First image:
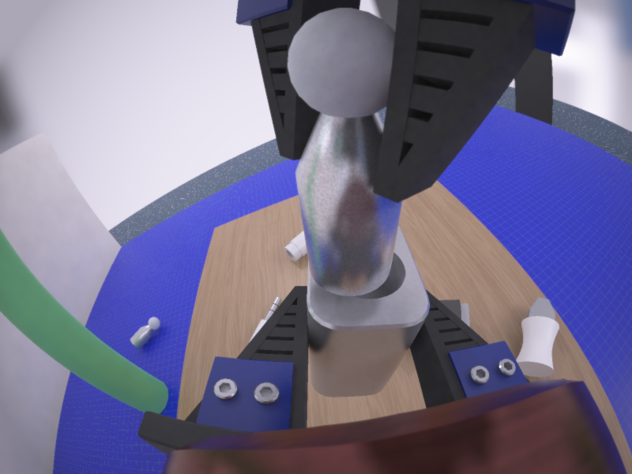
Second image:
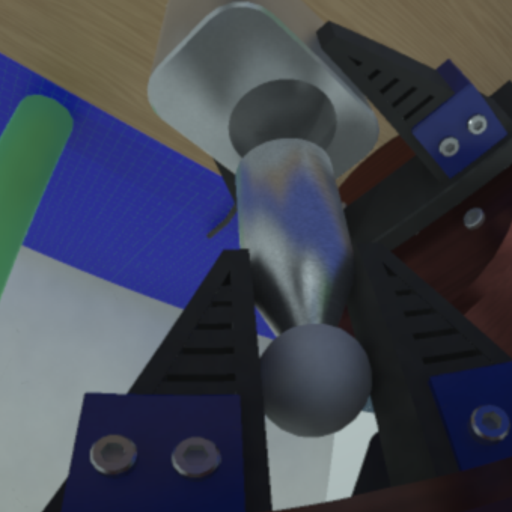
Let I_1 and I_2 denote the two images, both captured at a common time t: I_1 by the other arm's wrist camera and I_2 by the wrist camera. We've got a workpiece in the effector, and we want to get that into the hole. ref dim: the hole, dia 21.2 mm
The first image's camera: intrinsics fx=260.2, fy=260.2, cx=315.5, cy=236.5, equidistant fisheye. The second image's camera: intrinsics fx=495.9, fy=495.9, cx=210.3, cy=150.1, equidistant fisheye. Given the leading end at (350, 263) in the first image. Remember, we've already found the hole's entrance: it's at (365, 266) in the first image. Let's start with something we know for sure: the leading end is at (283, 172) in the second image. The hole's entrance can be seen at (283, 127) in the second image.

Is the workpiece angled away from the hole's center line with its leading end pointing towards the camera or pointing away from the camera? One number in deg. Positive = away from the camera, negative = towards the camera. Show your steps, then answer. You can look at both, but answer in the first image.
If it were straight, the workpiece would be seen about 47° from end-on
It's seen about 41° from end-on
Its rear end leans 47 - 41 = 6° towards the camera, so its leading end points away from the camera
Answer: +6
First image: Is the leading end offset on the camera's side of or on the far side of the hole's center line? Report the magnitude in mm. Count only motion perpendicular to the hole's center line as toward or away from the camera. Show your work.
The first image: leading end at (350, 263), hole at (365, 266)
The second image: leading end at (283, 172), hole at (283, 127)
Let g be the gap along the axis, d the offset away from the first image's camera, and s the offset to the right in the first image
s ≈ -3.8 mm
In the first image it looks 0.1 mm out along the axis: 0.73 g + 0.68 d + 0.03 s = 0.1
In the second image it looks 8.4 mm out along the axis: 0.56 g - 0.78 d - 0.27 s = 8.4
Solving: g = 5.5 mm, d = -5.5 mm
Answer: Camera's side, 5.5 mm
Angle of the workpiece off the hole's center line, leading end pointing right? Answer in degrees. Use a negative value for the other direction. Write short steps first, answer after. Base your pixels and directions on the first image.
Leading end at (350, 263)
30 mm back along its center line: (349, 135)
If it were straight, that would be at (362, 130)
The difference has a component of 11.0 px left
At about 6.18 px/mm, that's 11.0 / 6.18 = 1.8 mm
Its rear end leans asin(1.8 / 30) = 3° that way, so its leading end points right
Answer: +3
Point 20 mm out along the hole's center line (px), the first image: (376, 198)
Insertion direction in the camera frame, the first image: [0.00, 0.79, 0.61]
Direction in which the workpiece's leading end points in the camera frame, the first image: [0.08, 0.73, 0.68]
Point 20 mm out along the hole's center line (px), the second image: (297, 196)
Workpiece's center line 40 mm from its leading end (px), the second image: (312, 371)
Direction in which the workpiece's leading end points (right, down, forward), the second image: [-0.01, -0.68, 0.74]
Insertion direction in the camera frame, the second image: [0.00, -0.58, 0.81]
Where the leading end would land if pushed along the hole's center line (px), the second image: (280, 155)
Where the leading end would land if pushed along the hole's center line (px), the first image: (348, 280)
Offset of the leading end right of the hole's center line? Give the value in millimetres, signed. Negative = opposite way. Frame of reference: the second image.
-1.7
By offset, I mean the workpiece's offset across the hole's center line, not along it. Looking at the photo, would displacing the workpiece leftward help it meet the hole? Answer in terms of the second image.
No
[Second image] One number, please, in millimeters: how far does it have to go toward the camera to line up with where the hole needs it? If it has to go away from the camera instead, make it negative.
+6.5 mm
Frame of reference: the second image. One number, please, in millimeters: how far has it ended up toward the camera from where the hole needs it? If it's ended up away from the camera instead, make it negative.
-6.5 mm
